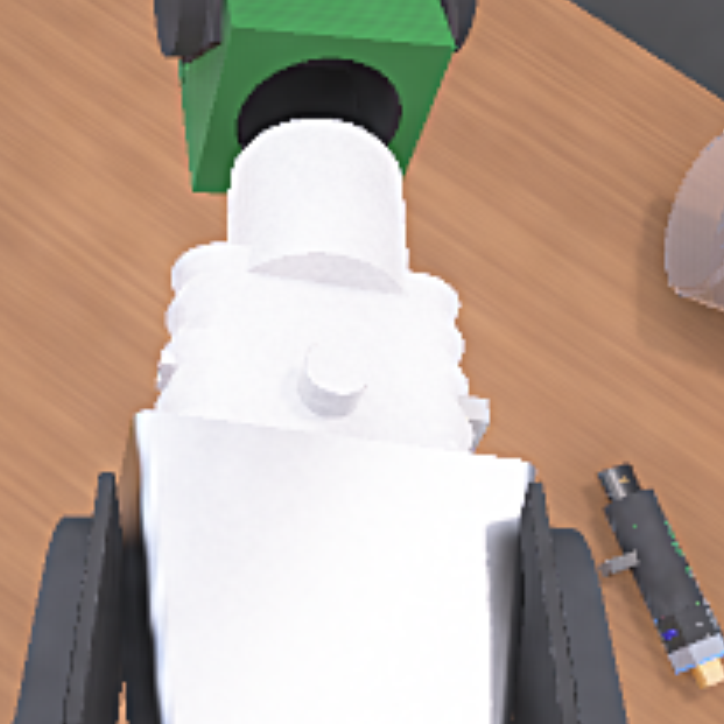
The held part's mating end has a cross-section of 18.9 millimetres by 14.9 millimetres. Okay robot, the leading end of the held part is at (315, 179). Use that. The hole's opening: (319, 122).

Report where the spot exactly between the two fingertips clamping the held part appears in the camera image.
(316, 545)
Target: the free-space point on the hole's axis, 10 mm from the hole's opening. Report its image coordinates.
(333, 184)
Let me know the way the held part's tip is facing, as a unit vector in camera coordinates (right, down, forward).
[0.01, -0.66, 0.75]
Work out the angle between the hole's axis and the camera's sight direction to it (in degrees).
44°
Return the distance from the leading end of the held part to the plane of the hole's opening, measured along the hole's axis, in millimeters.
8.3 mm
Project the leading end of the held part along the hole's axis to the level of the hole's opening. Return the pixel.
(305, 128)
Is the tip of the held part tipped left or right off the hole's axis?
Right
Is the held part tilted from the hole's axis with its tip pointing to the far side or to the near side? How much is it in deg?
Far side, 4°
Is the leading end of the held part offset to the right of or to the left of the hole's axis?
Left
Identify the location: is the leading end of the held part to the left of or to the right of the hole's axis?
Left
